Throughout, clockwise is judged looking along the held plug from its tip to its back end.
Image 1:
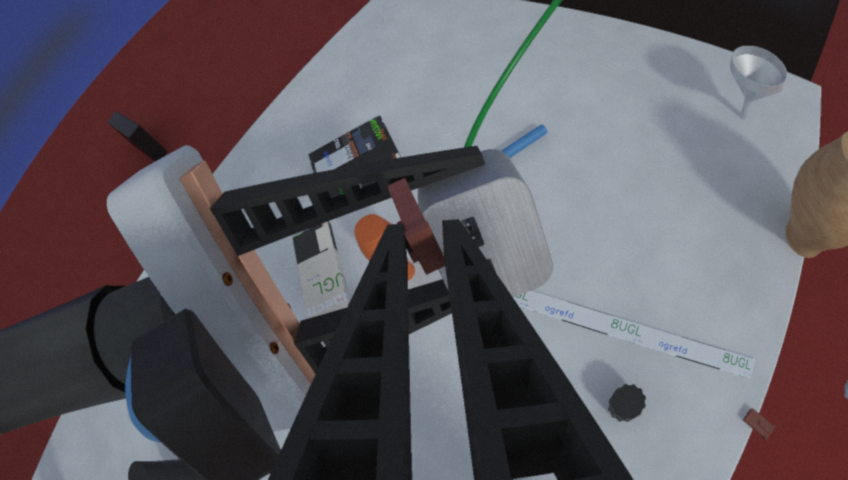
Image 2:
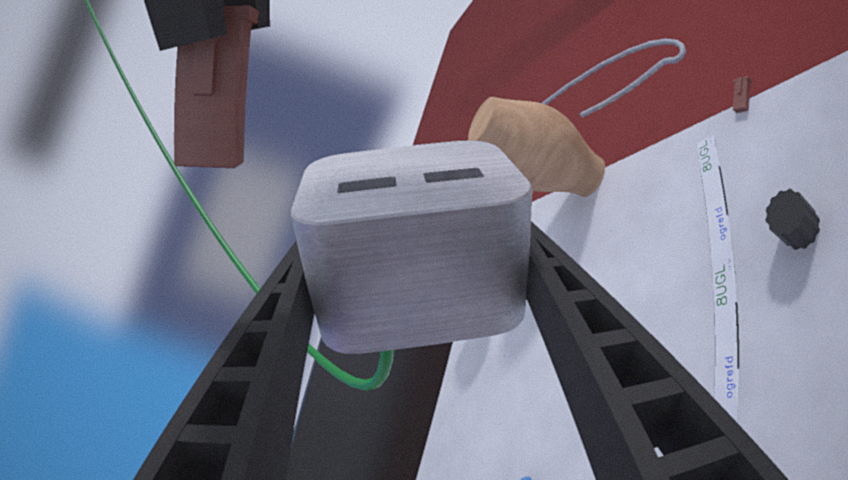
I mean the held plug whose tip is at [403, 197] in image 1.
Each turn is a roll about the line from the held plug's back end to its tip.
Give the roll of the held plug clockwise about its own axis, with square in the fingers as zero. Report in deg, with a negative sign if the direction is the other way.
17

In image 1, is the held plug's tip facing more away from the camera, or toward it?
Away
